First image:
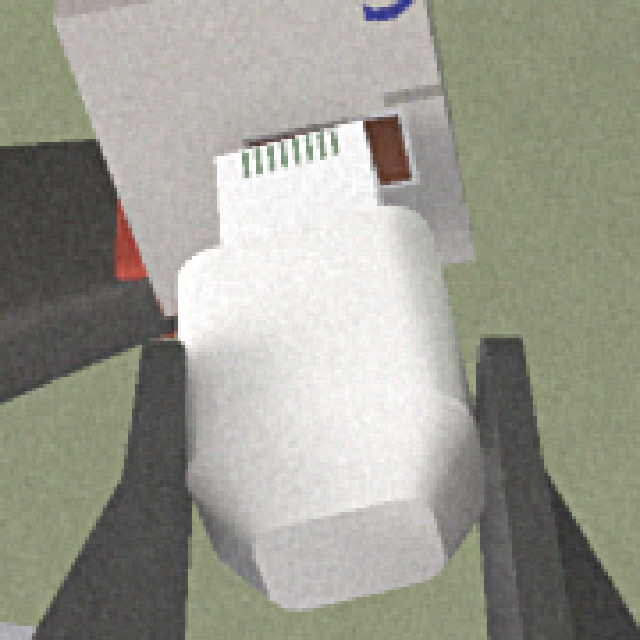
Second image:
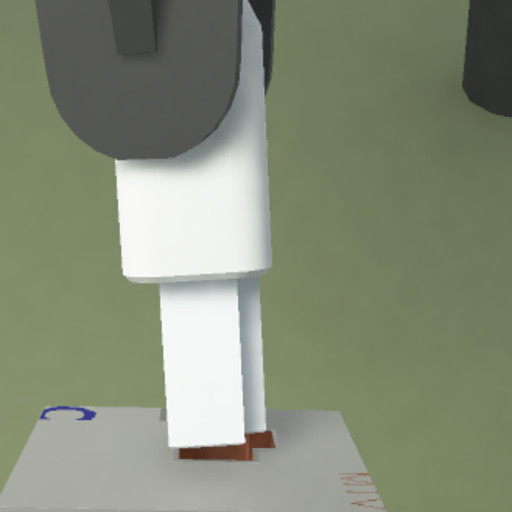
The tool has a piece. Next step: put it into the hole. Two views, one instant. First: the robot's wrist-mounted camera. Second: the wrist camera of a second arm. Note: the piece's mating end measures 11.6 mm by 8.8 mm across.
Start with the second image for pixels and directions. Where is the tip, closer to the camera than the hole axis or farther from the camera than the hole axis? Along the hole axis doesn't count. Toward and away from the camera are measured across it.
Closer
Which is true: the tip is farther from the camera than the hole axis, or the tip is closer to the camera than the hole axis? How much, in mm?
Closer, 2.6 mm
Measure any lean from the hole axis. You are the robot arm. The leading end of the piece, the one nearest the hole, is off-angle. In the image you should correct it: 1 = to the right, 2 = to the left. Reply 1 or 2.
2
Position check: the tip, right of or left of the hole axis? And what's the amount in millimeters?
Left, 1.0 mm
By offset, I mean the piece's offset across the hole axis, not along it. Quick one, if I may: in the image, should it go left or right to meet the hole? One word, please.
right
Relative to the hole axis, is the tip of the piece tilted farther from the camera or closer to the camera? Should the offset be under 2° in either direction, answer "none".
Closer
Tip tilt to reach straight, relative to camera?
3° away from the camera.
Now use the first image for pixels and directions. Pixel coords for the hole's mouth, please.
[332, 161]
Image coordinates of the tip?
[298, 171]
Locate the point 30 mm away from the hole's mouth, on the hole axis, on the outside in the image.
[358, 442]
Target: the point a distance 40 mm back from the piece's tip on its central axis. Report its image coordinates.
[348, 542]
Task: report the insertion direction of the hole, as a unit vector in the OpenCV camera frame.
[-0.08, -0.70, 0.71]
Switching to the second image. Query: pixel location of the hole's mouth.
[214, 438]
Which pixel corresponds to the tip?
[204, 429]
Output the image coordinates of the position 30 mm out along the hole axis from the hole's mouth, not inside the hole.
[221, 119]
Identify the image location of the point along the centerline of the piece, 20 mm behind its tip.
[192, 213]
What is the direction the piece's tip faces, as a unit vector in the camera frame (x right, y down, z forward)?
[0.06, 0.99, 0.15]
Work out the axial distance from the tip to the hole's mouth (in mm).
1.8 mm
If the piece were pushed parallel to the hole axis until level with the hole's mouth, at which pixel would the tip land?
[203, 447]
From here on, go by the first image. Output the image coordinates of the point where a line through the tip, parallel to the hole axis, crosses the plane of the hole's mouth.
[297, 156]
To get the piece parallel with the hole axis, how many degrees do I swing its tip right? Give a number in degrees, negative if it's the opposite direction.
2
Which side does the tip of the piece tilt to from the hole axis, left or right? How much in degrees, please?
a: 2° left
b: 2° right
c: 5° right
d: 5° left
a
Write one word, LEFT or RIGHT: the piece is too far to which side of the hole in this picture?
LEFT
